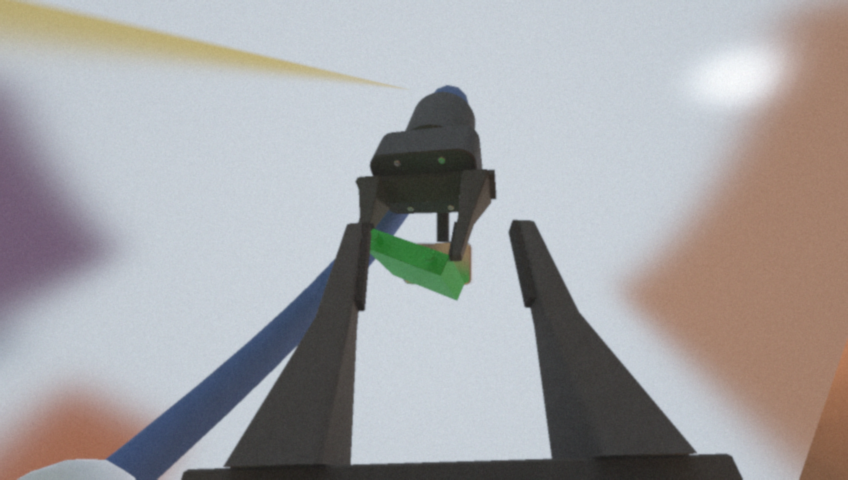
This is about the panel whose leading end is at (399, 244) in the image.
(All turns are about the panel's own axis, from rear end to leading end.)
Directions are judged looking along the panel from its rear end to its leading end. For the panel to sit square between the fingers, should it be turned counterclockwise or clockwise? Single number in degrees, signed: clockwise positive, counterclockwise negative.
19
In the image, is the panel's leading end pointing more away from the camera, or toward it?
toward
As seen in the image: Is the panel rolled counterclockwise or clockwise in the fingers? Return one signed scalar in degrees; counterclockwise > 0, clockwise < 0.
-19
